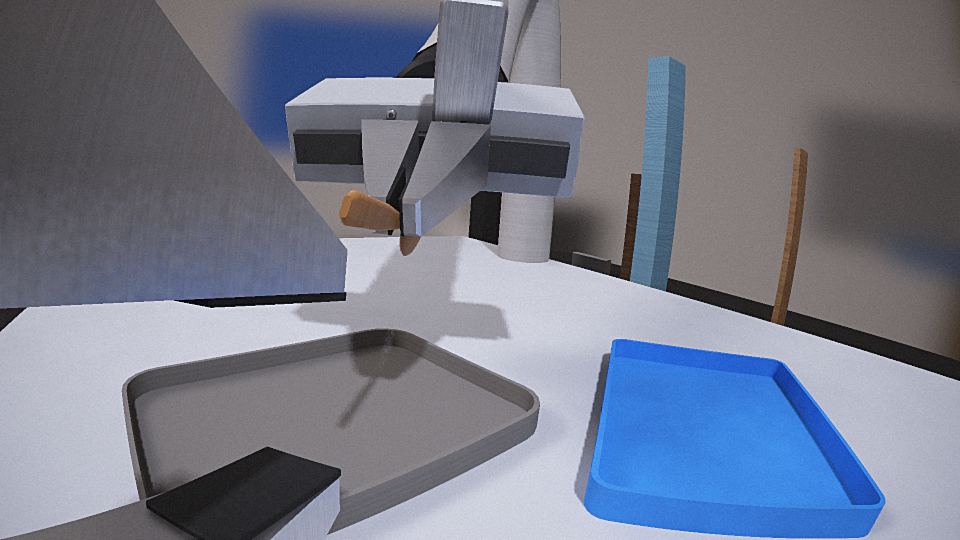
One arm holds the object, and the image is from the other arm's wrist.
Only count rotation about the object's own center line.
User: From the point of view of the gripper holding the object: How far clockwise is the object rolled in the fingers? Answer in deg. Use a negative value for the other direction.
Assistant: -13.0
